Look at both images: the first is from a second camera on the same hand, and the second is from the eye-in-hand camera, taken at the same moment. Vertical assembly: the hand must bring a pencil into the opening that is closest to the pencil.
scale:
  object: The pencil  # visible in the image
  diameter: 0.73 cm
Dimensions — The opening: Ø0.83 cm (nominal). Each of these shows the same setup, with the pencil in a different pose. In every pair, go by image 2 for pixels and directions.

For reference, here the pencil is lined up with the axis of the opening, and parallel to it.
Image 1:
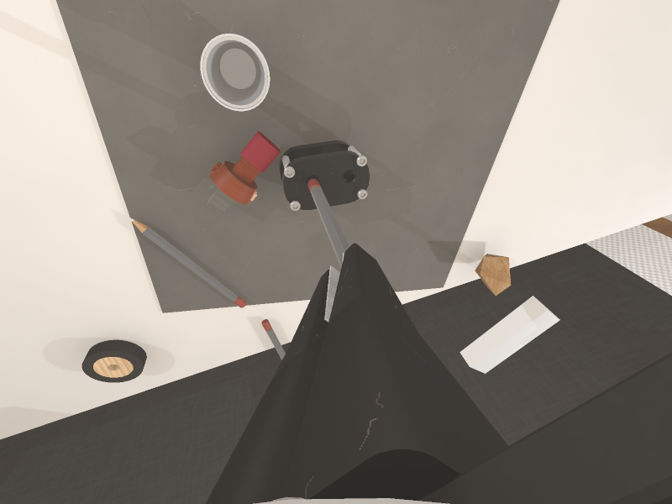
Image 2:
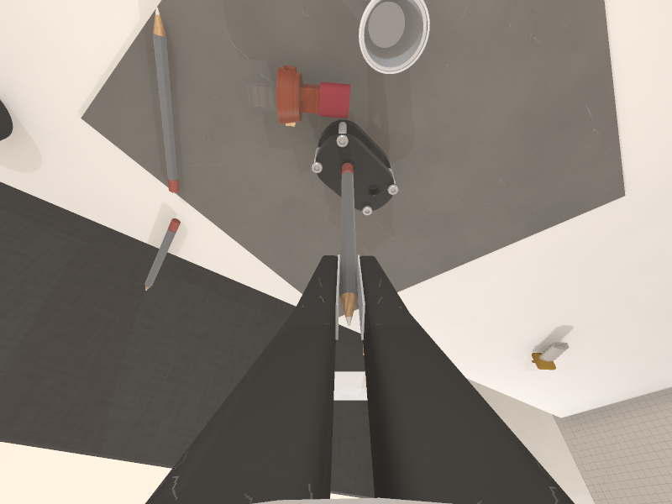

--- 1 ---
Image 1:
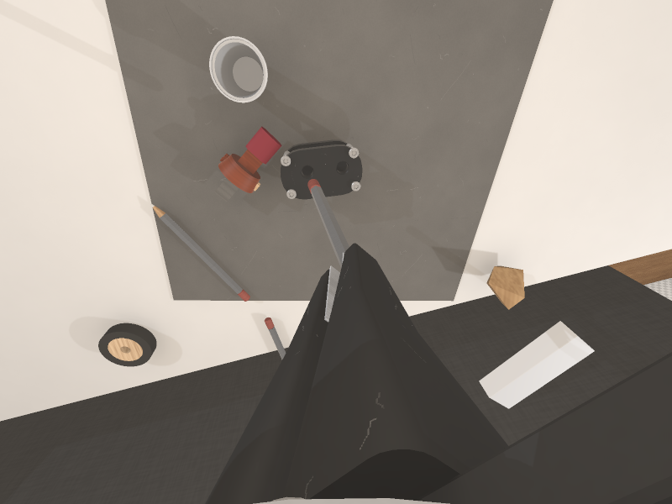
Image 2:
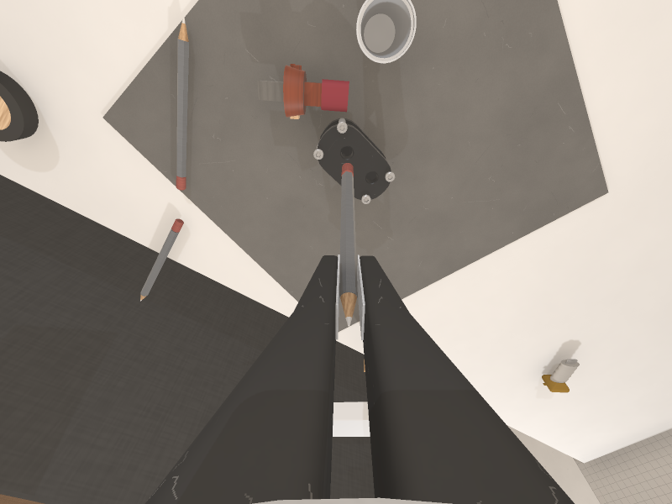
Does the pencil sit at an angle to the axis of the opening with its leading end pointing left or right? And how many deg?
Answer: 1° right
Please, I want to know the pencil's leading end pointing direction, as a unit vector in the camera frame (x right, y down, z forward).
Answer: [0.02, -0.68, 0.73]

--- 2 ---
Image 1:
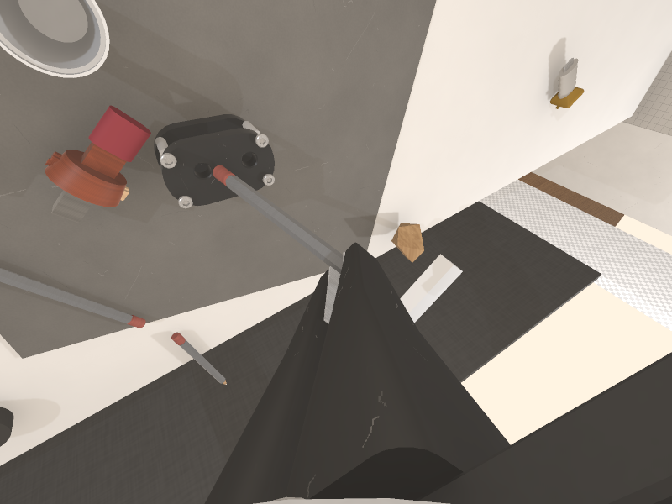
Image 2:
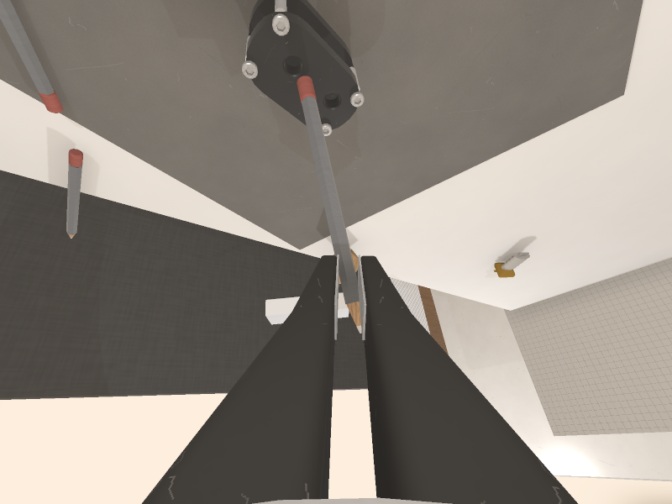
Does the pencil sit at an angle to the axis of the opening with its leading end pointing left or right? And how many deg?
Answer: 8° left
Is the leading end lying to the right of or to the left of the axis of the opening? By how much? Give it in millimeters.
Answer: 4.6 mm right
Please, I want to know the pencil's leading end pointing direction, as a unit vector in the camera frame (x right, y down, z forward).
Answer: [-0.21, -0.96, 0.19]

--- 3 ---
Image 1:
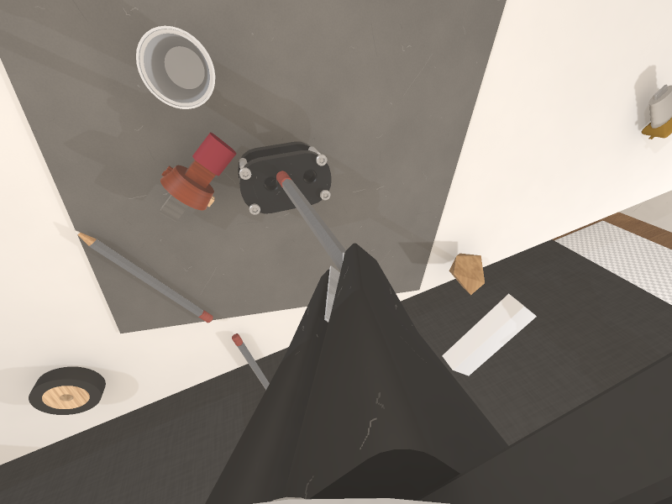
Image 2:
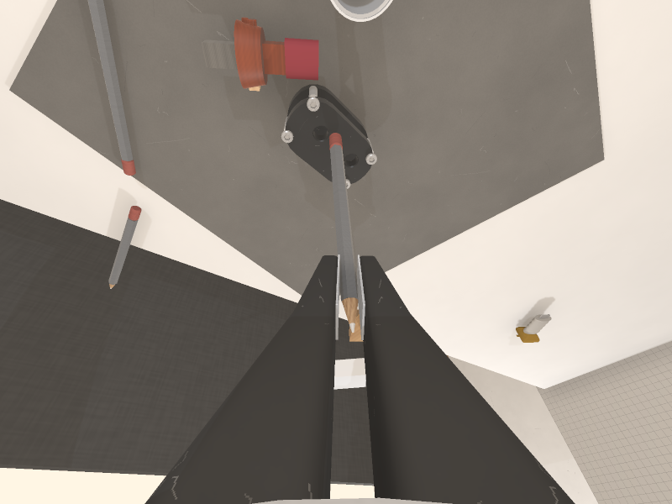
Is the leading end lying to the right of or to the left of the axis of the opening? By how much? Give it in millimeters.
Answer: 8.1 mm right
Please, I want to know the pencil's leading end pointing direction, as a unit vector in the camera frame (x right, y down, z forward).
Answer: [-0.06, -0.82, 0.56]
